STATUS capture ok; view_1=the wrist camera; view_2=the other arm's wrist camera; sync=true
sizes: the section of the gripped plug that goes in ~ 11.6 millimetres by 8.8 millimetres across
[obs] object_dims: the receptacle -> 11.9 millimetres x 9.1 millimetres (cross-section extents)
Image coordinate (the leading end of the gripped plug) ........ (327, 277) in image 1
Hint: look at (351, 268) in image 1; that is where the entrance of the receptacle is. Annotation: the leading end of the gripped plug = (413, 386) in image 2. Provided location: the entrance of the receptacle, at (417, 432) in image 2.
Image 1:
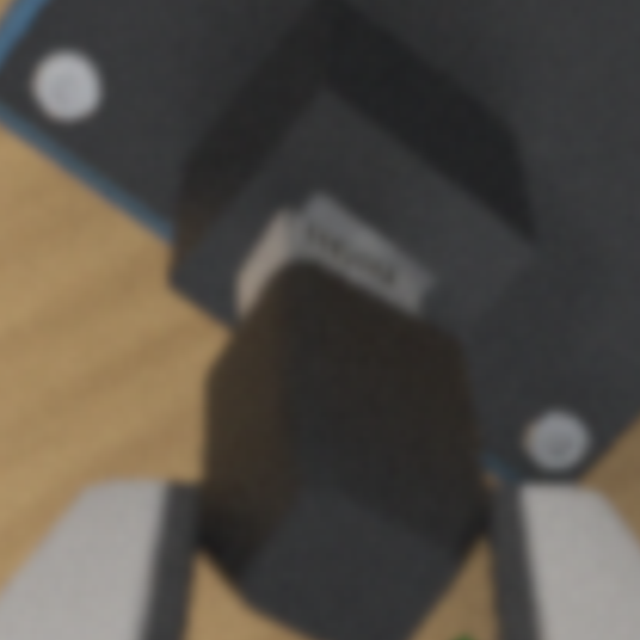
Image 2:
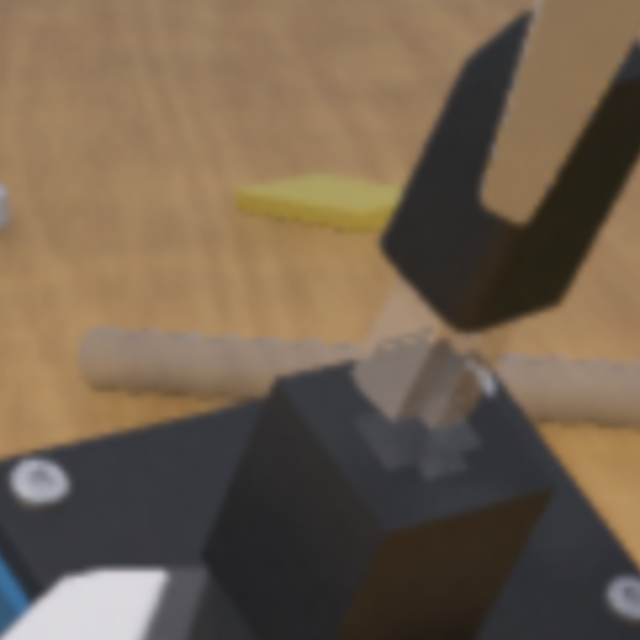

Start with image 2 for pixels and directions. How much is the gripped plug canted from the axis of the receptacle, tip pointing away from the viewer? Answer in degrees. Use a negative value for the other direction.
-2
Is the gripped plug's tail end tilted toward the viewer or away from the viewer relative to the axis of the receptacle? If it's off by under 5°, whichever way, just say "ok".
ok
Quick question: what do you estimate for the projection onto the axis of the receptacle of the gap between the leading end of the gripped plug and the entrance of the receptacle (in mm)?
6.8 mm
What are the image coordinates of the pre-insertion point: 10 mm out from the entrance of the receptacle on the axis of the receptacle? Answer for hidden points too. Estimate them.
(450, 362)
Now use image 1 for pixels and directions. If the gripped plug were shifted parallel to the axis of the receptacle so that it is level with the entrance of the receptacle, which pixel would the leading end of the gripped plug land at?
(327, 242)
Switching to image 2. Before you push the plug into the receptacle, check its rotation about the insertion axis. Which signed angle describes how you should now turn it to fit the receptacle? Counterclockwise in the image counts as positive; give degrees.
-7°
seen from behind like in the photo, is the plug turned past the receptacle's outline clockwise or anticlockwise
anticlockwise
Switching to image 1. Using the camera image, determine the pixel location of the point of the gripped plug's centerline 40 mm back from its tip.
(347, 554)
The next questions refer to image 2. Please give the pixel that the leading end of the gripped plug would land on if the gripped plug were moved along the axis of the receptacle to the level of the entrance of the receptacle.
(391, 433)
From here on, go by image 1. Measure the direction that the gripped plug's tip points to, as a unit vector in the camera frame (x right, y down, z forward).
[-0.05, -0.53, 0.85]
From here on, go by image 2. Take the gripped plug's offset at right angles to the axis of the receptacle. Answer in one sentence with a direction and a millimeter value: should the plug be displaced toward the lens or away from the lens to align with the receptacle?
It should be displaced 1.9 mm away from the lens.
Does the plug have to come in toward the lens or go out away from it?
out
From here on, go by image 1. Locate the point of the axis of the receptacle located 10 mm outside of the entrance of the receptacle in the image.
(352, 321)
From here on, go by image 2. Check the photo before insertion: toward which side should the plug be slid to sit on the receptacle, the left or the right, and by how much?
The right, 2.2 mm
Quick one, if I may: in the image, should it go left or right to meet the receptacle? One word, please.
right
